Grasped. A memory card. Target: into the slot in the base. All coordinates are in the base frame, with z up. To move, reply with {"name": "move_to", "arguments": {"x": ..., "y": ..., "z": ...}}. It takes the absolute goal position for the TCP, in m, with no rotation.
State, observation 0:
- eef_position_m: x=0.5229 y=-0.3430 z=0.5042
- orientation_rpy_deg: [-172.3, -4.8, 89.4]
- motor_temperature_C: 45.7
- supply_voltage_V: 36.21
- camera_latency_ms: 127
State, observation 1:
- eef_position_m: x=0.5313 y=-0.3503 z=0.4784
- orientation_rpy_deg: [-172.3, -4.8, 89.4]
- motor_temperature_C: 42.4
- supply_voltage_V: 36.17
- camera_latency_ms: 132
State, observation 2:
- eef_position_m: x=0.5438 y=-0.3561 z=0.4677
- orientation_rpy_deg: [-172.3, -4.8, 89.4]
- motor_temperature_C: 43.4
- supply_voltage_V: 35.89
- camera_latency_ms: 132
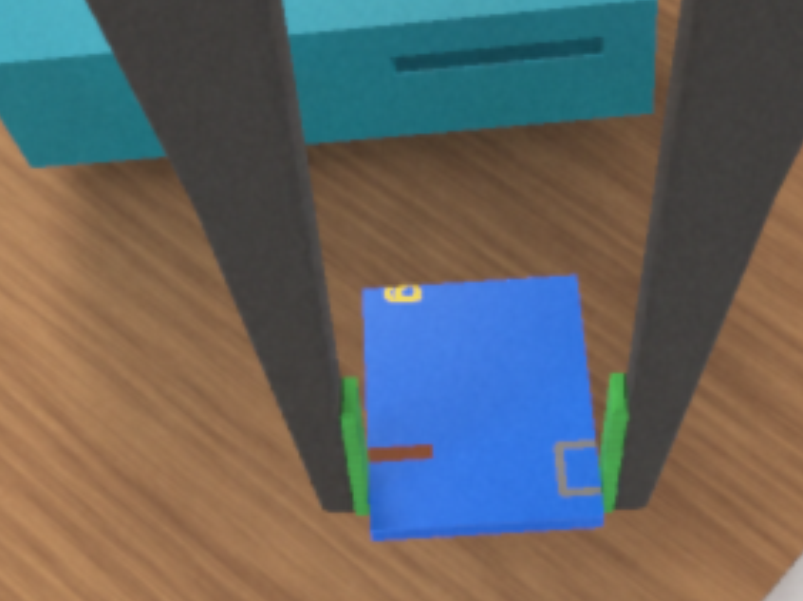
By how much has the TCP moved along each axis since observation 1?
x=0.0125 y=-0.0058 z=-0.0107
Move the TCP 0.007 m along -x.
{"name": "move_to", "arguments": {"x": 0.5368, "y": -0.3561, "z": 0.4677}}
